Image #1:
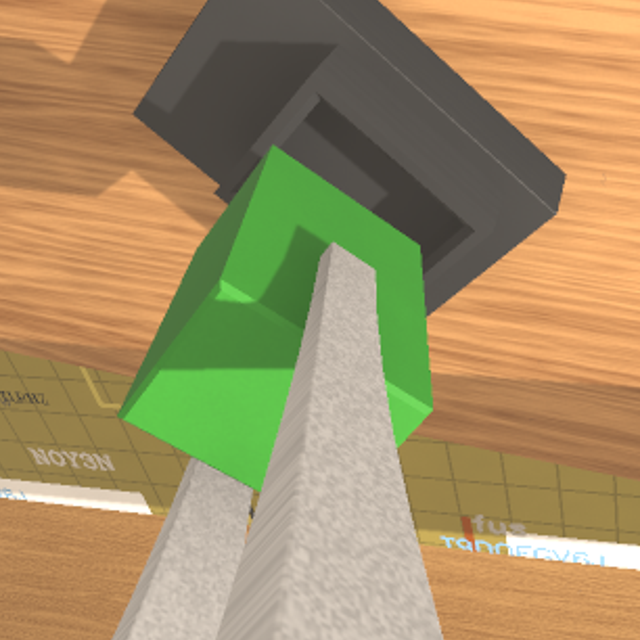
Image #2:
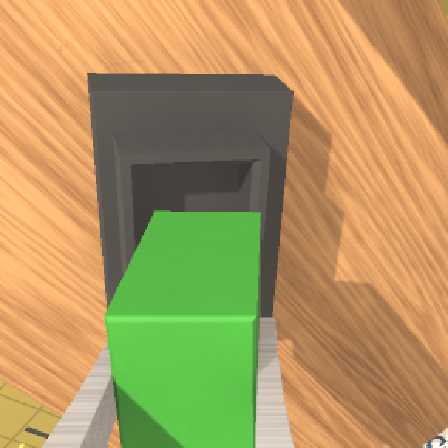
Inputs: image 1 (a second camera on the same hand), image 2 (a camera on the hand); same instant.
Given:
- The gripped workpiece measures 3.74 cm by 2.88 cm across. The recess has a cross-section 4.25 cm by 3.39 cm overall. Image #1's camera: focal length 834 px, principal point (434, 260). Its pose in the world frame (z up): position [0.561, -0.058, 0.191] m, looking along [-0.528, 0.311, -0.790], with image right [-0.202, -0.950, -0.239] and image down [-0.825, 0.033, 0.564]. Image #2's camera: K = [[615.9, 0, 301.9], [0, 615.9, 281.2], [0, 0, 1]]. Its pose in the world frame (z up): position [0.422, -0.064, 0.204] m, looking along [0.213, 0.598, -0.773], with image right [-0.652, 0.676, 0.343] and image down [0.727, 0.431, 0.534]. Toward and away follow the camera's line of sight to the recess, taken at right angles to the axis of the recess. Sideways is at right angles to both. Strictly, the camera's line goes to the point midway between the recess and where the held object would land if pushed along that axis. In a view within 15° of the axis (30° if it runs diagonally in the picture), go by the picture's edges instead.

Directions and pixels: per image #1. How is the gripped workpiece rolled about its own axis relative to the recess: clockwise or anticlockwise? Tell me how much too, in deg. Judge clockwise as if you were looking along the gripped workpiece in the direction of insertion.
Anticlockwise, 3°
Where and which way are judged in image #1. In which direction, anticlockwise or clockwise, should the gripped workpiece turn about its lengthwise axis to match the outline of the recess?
Clockwise
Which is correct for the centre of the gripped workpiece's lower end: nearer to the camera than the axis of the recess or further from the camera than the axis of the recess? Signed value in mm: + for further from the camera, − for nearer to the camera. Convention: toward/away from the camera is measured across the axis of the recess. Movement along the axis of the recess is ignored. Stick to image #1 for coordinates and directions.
-0.5
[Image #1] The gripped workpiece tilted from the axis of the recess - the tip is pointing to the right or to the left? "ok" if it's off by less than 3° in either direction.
Left
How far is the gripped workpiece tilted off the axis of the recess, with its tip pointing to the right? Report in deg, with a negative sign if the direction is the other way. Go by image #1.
-9
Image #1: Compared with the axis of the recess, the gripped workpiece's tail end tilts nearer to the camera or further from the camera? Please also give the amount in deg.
Nearer, 17°
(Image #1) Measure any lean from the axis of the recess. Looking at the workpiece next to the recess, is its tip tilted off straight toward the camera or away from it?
Its tip is tilted off away from the camera.
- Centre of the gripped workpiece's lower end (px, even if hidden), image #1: (309, 245)
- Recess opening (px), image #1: (348, 211)
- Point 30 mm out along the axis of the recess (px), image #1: (301, 288)
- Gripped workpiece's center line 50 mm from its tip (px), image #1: (283, 378)
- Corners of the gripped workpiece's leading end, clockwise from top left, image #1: (274, 149), (414, 244), (341, 331), (203, 245)
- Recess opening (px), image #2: (197, 232)
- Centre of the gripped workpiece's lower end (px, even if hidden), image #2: (210, 271)
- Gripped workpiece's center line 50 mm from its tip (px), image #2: (191, 370)
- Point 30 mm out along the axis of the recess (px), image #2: (221, 284)
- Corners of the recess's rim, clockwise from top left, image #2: (138, 170), (254, 165), (246, 284), (144, 295)
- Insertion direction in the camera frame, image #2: [-0.34, -0.53, 0.77]
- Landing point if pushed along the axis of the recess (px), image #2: (197, 241)
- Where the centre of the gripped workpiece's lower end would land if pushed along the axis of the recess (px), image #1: (337, 202)
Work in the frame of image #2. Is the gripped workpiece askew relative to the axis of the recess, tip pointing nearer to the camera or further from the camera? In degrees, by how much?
Further, 13°
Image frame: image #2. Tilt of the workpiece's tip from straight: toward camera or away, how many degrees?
Away, 13°
